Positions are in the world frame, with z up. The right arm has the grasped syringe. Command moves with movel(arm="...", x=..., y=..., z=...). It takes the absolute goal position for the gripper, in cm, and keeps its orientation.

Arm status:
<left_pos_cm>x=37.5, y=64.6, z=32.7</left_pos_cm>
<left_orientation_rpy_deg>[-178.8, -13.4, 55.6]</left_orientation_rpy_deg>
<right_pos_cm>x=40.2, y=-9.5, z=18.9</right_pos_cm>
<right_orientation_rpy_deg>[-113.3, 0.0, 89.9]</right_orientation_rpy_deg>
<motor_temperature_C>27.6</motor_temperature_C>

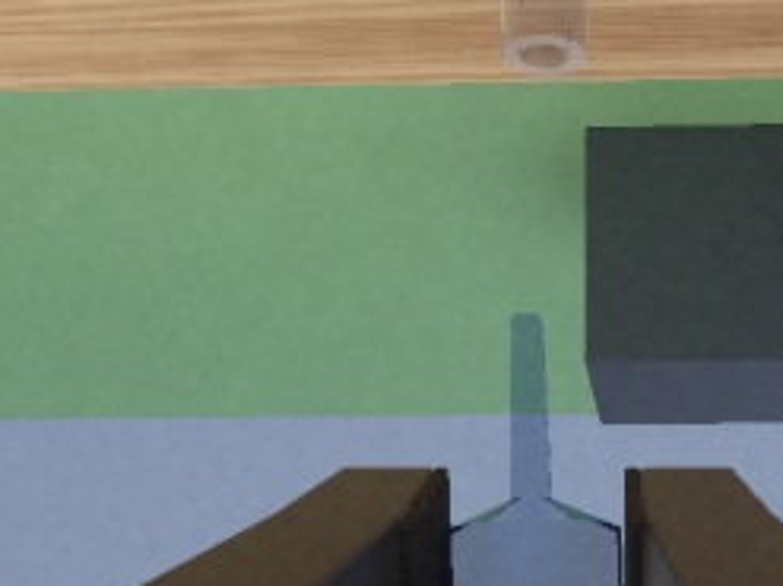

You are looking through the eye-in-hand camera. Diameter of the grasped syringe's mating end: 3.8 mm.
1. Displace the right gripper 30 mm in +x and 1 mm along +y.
movel(arm="right", x=43.2, y=-9.4, z=18.9)
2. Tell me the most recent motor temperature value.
27.6 C
